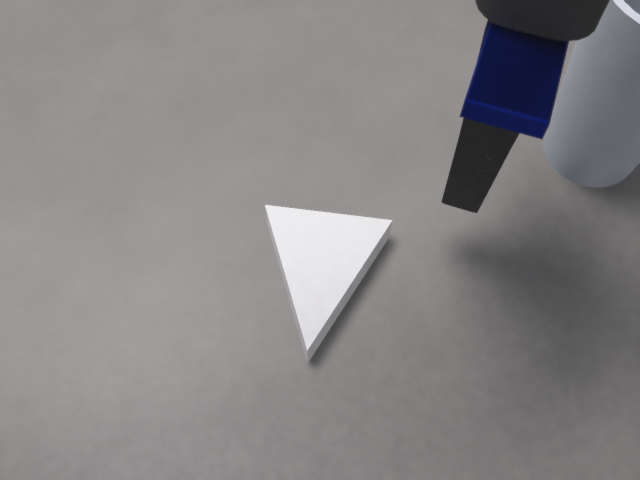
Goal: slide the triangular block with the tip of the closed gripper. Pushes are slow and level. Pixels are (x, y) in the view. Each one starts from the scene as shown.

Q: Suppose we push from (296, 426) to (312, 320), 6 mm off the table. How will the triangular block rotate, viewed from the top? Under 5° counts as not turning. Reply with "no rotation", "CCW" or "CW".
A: no rotation

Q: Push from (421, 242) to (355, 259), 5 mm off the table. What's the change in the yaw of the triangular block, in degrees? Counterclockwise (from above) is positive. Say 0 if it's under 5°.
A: 13

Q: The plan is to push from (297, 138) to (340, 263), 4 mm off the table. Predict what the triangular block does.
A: It slides, and turns clockwise by about 15° (seen from above).

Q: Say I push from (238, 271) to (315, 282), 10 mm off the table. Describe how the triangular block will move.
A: It slides, and turns counterclockwise by about 30° (seen from above).

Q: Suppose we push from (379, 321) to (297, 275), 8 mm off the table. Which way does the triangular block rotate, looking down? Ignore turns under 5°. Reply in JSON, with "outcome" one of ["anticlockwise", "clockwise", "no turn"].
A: {"outcome": "clockwise"}

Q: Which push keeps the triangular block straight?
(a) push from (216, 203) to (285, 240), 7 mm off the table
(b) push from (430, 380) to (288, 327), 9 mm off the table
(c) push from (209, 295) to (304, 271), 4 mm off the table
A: (c)
